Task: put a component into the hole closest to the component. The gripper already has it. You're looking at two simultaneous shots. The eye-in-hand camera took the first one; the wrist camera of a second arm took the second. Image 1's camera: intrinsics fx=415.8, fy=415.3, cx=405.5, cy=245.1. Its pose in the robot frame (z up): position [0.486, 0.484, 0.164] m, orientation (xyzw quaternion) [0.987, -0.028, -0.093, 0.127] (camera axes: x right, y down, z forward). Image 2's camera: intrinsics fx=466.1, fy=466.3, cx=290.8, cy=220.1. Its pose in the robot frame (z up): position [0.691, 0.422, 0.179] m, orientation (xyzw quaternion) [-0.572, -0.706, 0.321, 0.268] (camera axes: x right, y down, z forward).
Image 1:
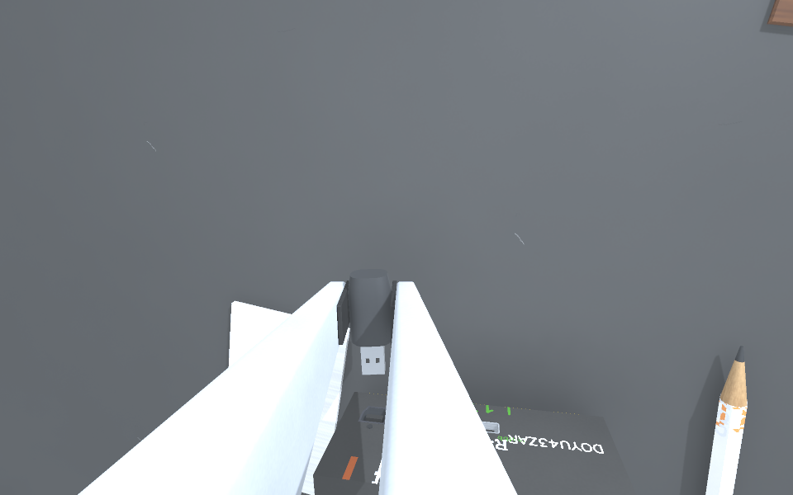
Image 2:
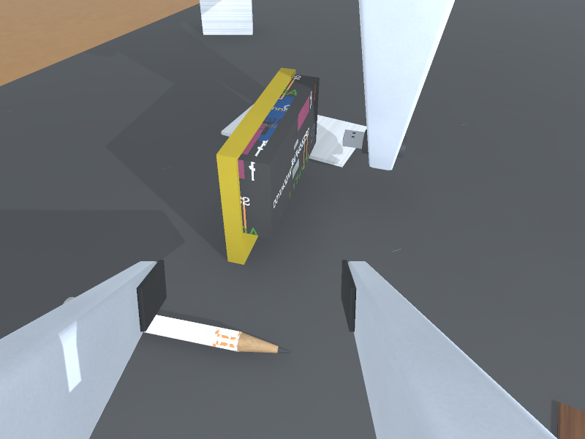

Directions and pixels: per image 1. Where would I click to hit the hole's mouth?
(374, 414)

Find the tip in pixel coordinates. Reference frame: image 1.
(374, 369)

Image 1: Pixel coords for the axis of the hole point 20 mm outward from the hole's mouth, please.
(372, 367)

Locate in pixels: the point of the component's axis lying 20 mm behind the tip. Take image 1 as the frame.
(371, 318)

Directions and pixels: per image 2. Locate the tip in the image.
(343, 138)

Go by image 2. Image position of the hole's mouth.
(312, 133)

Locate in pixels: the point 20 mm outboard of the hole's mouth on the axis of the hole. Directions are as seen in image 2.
(344, 138)

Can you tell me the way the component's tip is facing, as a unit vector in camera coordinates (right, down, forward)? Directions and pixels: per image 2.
[-0.97, -0.17, 0.18]

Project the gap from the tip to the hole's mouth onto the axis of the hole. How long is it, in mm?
19 mm

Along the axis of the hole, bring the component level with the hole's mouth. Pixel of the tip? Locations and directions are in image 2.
(312, 133)

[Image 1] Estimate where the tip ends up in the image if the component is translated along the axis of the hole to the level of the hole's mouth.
(375, 415)

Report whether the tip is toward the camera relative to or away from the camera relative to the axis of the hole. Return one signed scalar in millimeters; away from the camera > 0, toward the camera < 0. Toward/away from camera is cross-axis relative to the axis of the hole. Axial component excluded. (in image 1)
-1

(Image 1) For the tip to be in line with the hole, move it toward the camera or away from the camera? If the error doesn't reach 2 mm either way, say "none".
none

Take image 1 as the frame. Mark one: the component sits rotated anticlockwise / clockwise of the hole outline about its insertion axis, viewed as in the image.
anticlockwise

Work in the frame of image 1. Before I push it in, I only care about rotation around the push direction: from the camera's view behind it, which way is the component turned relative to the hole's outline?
Counterclockwise
